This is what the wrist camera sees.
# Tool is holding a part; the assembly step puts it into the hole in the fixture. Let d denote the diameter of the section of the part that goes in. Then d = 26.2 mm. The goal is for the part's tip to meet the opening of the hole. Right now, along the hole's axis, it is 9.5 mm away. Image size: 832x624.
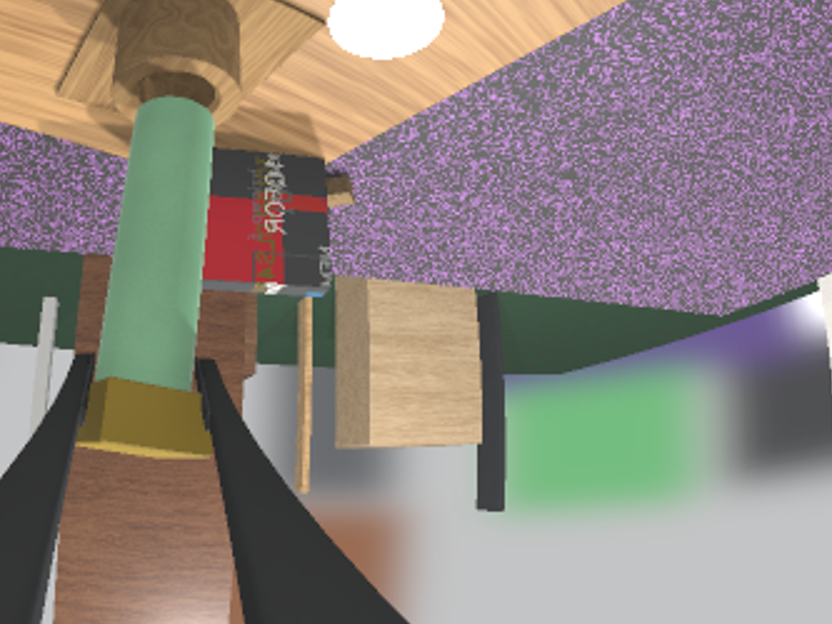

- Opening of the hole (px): [175, 98]
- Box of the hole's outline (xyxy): [136, 74, 214, 119]
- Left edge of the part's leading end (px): [135, 117]
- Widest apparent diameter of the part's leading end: 79 px
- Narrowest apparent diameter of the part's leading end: 47 px
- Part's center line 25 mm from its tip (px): [167, 185]
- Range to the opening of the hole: 19.7 cm
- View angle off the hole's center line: 54°
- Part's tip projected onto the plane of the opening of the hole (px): [176, 98]
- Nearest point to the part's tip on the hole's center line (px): [174, 121]

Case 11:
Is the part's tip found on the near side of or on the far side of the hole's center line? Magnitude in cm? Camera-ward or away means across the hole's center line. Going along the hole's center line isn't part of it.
Near side, 0.01 cm

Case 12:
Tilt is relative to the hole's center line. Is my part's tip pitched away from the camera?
Yes.
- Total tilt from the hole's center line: 4°
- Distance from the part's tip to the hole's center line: 0.01 cm
